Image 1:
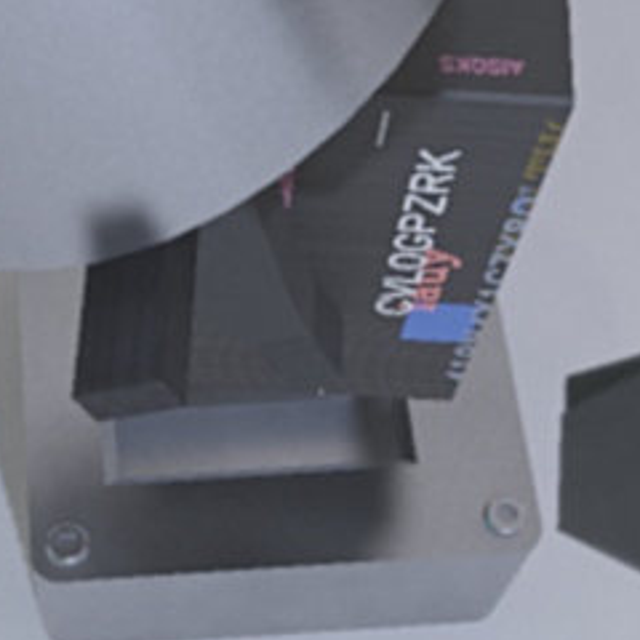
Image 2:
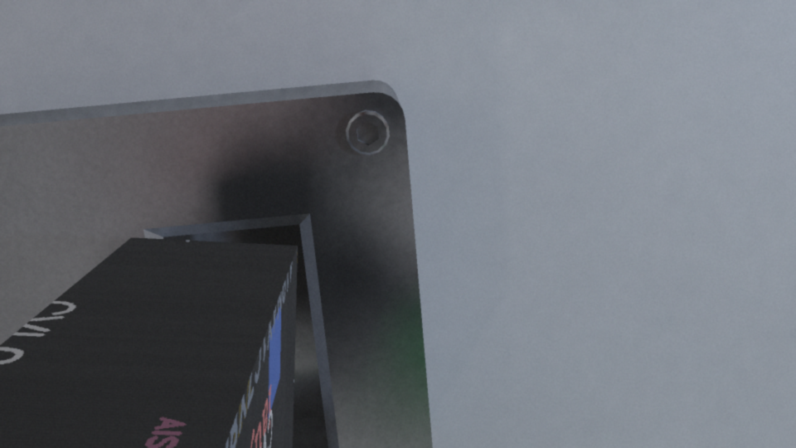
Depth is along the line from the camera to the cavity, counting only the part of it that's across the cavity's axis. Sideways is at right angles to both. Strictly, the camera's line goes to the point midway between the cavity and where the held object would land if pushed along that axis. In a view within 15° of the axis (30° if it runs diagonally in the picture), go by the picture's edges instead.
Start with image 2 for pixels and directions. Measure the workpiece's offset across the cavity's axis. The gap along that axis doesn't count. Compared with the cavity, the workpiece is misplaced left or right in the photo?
Left
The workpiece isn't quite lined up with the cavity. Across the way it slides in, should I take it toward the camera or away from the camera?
away
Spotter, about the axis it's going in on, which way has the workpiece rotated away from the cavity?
Clockwise
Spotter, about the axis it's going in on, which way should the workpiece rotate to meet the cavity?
Counterclockwise
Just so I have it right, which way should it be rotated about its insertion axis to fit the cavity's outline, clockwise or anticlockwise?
Anticlockwise
